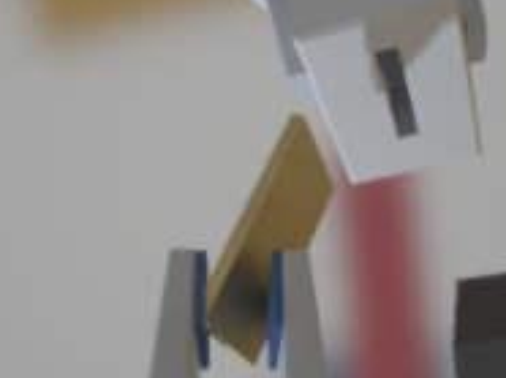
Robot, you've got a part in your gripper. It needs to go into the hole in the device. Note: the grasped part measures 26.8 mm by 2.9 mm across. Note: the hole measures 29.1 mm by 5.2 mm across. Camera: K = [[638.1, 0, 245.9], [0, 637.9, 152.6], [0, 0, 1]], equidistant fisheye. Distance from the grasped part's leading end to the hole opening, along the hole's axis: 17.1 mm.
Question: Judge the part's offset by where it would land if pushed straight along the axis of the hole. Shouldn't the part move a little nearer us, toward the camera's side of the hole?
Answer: No

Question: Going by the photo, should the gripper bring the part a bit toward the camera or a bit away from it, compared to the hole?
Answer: A bit away from the camera, 5.0 mm.

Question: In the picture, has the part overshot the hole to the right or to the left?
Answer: It has overshot to the left.

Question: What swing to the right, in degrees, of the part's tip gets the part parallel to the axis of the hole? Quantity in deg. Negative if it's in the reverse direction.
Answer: -26.8

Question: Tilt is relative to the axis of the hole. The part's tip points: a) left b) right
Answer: b

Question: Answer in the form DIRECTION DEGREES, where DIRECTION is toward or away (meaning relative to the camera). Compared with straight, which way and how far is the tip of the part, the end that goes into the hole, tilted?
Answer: toward 6.2

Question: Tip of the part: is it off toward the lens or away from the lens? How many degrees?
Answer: Toward the lens, 6.2°

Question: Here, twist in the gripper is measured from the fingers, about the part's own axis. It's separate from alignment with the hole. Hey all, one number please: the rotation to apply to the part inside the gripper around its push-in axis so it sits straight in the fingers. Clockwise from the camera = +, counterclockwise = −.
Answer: 21.5°

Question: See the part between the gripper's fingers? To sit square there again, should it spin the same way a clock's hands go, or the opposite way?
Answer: It should spin the same way as a clock's hands, by 21.5°.

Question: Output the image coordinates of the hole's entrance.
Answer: (398, 96)

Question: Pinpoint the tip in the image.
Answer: (315, 153)

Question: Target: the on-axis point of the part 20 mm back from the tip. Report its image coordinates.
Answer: (276, 235)

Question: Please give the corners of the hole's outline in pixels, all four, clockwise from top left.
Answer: (374, 53), (397, 47), (419, 133), (399, 138)

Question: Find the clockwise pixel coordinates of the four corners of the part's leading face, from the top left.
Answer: (291, 112), (305, 114), (334, 188), (323, 185)

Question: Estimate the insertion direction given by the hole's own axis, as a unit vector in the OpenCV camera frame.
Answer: [0.00, -0.76, 0.65]

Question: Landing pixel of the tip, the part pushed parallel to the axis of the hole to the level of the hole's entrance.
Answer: (309, 95)
